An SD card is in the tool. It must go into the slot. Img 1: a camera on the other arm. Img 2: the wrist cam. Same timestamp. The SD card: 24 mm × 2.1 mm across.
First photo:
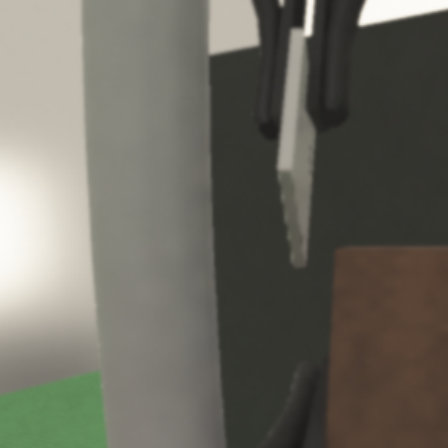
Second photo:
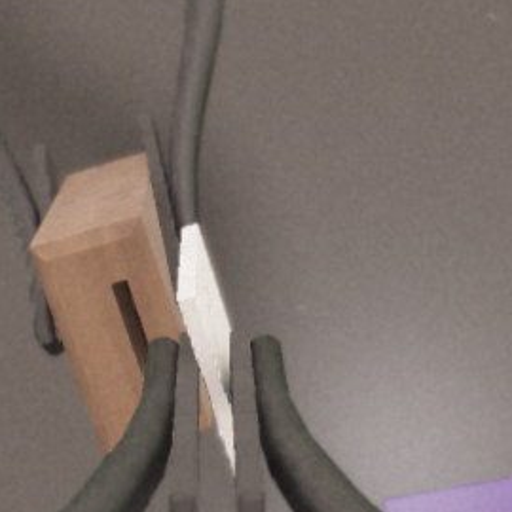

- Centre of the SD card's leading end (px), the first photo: (292, 222)
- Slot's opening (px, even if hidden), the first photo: (382, 319)
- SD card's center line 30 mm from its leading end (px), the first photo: (303, 90)
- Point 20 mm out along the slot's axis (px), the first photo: (383, 222)
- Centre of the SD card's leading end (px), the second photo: (214, 304)
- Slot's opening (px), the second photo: (143, 353)
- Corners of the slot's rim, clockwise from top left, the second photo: (110, 284), (126, 279), (175, 420), (159, 425)
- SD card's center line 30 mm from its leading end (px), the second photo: (216, 385)
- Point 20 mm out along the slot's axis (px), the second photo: (135, 405)
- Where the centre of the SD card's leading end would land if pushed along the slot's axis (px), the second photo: (214, 277)
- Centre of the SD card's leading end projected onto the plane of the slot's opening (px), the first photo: (286, 287)

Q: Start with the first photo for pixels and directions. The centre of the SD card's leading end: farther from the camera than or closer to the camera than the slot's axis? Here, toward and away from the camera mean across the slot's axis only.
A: Closer

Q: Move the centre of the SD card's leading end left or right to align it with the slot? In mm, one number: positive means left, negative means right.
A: -14.8

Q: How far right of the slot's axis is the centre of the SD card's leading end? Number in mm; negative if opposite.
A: -14.8

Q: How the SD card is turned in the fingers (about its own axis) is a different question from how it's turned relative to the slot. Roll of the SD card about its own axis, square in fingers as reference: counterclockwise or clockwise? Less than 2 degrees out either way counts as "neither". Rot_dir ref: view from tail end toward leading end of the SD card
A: Counterclockwise

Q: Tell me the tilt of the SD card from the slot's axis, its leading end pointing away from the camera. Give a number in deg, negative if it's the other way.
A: 0.0

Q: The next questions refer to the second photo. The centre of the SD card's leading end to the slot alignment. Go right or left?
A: Left

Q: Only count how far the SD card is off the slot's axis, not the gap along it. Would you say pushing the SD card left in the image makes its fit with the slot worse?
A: No
